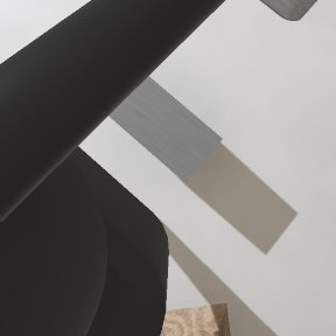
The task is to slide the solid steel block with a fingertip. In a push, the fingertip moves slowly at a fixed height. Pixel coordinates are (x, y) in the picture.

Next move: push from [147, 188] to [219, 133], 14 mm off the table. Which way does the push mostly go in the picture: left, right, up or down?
right

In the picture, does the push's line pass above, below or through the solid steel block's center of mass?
Below it

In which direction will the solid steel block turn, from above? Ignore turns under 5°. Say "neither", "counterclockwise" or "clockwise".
counterclockwise
